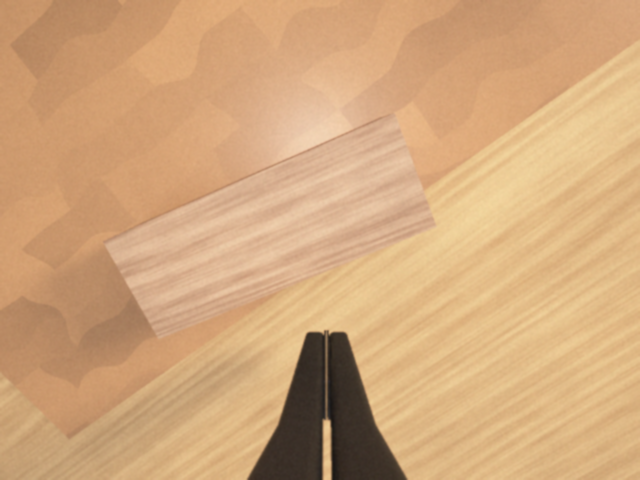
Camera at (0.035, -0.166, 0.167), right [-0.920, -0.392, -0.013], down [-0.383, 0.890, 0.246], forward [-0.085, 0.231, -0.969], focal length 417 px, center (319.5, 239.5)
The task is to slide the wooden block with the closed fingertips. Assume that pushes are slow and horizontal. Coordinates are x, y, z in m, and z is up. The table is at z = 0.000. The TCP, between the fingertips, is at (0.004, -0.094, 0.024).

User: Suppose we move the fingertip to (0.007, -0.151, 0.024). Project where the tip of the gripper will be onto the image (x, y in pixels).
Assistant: (383, 207)

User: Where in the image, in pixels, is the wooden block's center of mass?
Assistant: (274, 223)

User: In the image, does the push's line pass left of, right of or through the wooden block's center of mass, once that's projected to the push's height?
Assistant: Right of it

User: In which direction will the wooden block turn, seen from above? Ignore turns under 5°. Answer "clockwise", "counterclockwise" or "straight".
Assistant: counterclockwise

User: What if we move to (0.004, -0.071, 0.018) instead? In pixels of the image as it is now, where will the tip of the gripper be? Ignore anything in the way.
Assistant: (303, 388)

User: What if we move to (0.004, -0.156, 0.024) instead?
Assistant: (397, 197)

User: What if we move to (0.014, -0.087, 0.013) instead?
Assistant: (297, 340)

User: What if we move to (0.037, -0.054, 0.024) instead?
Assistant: (208, 401)

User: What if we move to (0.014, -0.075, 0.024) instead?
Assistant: (283, 377)

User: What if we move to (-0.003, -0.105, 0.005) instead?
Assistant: (351, 309)
